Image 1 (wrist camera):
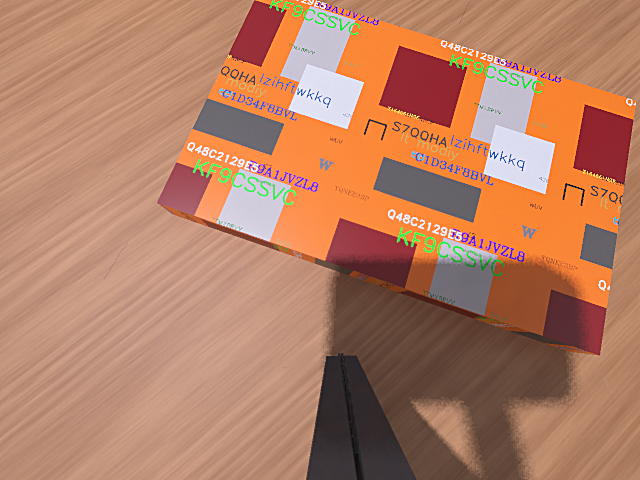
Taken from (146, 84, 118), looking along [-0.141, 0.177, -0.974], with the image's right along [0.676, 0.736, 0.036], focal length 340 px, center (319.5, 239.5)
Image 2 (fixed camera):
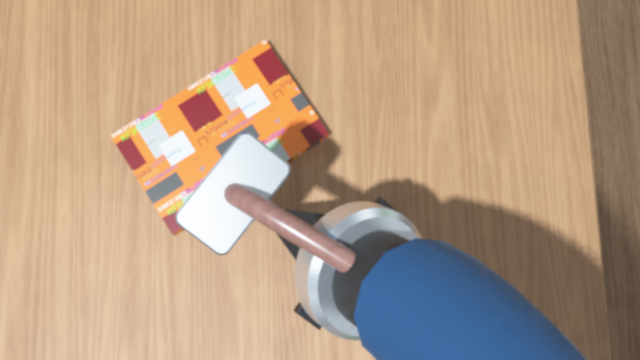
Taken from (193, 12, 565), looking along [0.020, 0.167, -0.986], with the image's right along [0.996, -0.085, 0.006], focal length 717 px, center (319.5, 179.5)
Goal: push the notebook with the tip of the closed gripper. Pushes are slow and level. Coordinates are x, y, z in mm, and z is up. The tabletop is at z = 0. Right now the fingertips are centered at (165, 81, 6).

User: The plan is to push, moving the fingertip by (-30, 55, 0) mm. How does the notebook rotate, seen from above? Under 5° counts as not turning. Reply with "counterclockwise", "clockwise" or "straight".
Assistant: straight
